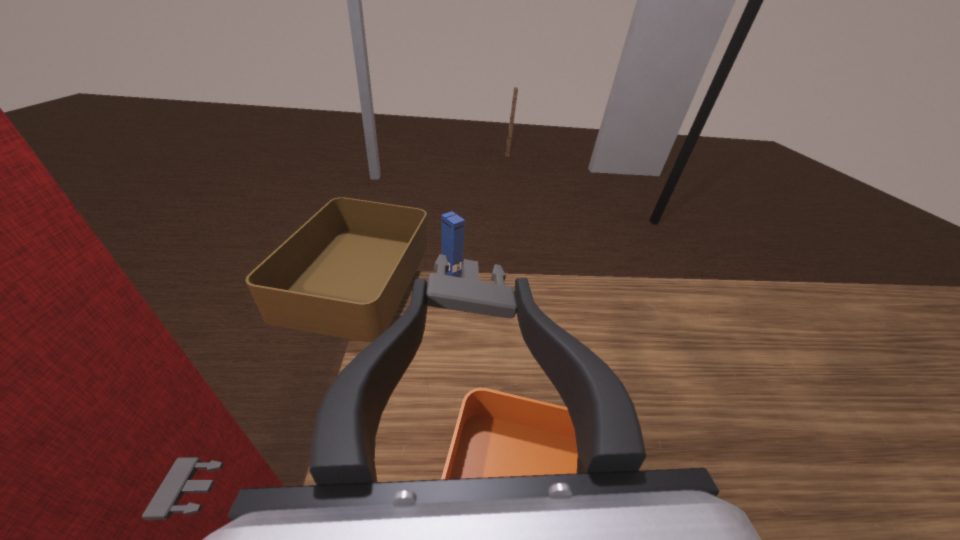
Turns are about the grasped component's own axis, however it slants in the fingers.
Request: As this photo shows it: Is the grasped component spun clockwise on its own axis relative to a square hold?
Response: yes
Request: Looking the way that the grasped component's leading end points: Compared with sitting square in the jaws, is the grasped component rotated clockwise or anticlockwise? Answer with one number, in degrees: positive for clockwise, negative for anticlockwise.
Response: 13
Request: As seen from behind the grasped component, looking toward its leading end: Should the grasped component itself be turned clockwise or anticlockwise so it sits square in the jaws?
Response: anticlockwise
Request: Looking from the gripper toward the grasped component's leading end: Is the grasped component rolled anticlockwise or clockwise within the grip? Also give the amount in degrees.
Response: 13° clockwise
